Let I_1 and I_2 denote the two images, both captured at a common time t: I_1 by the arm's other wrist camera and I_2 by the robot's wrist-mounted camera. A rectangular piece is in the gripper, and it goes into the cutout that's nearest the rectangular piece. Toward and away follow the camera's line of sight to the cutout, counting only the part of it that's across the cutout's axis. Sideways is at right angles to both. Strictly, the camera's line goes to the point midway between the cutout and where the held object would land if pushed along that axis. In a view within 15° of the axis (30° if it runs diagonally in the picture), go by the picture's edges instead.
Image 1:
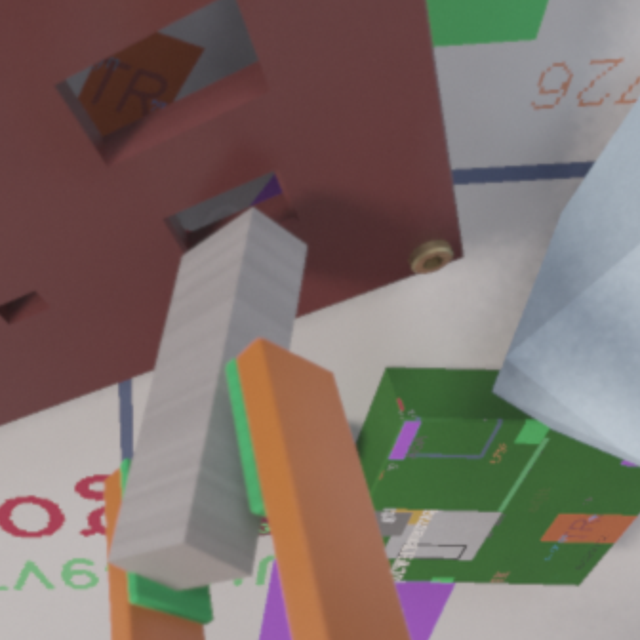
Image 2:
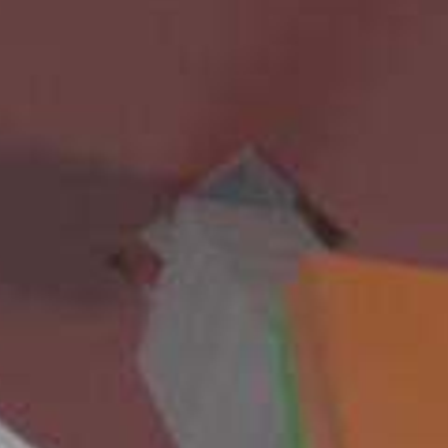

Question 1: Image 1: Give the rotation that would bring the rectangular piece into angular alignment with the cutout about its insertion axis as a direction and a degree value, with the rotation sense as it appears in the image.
clockwise 31 deg

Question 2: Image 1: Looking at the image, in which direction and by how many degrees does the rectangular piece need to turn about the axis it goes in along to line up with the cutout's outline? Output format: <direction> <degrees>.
clockwise 31

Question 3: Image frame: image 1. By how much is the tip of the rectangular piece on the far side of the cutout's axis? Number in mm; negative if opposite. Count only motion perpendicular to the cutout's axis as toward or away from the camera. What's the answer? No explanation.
0.2

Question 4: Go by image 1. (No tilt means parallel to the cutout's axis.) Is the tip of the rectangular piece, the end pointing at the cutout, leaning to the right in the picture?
Yes

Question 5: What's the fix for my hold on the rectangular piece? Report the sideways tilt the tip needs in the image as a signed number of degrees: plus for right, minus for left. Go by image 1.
-20°
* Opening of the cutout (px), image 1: (232, 220)
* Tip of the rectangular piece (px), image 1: (242, 251)
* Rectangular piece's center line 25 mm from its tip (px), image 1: (214, 386)
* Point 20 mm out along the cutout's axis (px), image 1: (259, 322)
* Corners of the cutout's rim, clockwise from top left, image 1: (168, 220), (275, 174), (294, 220), (193, 261)
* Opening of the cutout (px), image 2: (225, 248)
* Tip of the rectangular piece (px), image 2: (216, 289)
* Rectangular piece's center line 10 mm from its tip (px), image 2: (249, 342)
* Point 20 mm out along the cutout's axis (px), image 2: (210, 384)
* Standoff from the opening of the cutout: 6.4 mm
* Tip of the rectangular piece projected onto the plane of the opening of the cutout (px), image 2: (221, 248)
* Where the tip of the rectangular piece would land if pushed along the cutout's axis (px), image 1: (234, 220)
